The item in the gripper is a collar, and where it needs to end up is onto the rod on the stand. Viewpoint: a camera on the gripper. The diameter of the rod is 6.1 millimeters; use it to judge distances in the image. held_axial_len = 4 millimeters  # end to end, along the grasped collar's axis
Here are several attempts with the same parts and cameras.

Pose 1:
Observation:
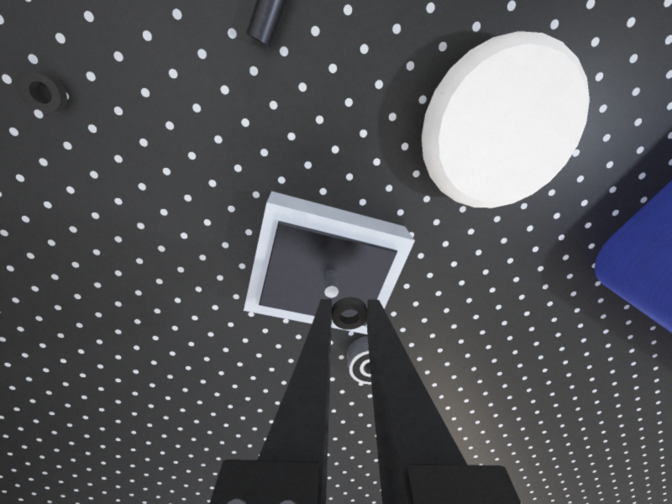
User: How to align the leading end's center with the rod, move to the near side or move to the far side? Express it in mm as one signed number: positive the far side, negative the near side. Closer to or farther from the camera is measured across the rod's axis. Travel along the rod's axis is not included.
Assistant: -1
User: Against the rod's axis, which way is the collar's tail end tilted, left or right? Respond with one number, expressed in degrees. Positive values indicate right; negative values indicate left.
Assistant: -1.3
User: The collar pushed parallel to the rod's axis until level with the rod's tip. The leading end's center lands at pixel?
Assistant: [346, 291]
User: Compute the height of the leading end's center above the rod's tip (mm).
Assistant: 13

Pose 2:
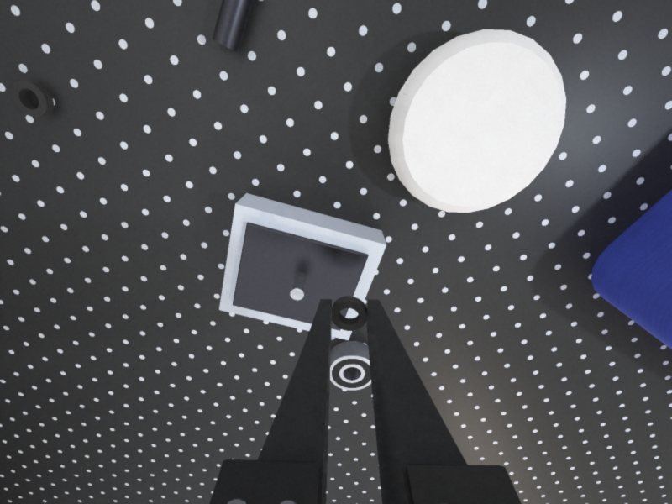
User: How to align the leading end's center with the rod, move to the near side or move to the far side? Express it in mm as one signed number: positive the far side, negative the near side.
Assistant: 2
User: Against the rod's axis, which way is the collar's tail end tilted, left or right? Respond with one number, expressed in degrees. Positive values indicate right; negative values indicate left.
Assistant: -6.2
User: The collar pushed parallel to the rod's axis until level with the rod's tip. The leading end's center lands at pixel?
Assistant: [348, 294]
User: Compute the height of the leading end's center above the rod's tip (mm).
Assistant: 11

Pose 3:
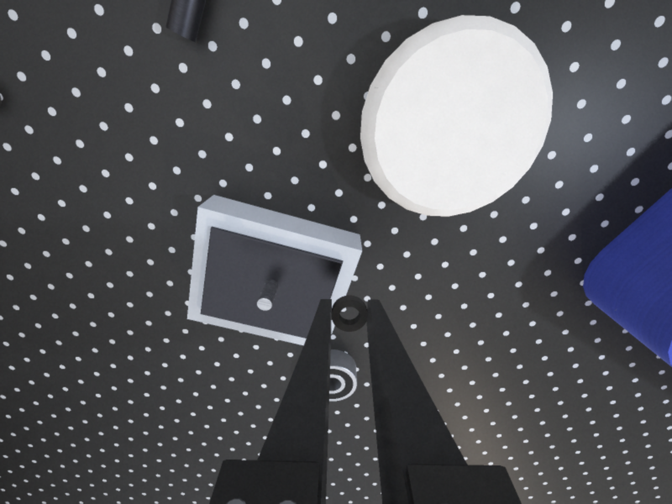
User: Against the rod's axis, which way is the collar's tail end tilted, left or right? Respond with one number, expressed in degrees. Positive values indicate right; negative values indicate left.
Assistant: -0.8
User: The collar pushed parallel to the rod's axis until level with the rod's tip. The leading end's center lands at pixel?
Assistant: [349, 308]
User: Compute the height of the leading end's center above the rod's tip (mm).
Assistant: 1

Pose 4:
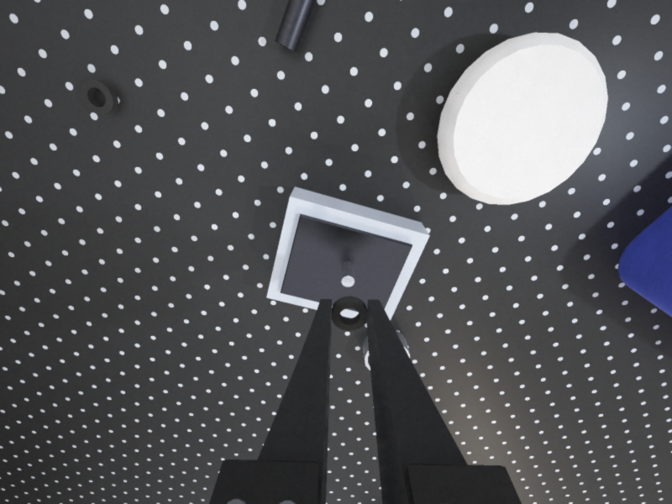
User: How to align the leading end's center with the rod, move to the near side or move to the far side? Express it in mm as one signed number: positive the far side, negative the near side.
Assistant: 0
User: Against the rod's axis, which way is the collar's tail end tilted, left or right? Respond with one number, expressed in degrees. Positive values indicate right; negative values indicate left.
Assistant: 0.0
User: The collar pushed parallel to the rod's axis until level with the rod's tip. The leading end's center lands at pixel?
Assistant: [348, 281]
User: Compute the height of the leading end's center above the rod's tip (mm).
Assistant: 22

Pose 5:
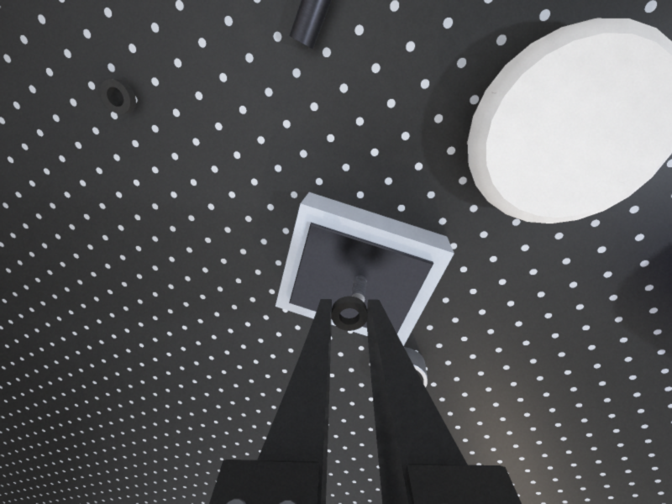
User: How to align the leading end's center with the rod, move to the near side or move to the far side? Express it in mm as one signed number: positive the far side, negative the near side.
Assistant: 0
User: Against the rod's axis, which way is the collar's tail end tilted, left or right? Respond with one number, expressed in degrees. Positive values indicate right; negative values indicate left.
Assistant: 7.2
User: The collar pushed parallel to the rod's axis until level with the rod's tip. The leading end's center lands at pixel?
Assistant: [351, 297]
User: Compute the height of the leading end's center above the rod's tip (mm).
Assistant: 9
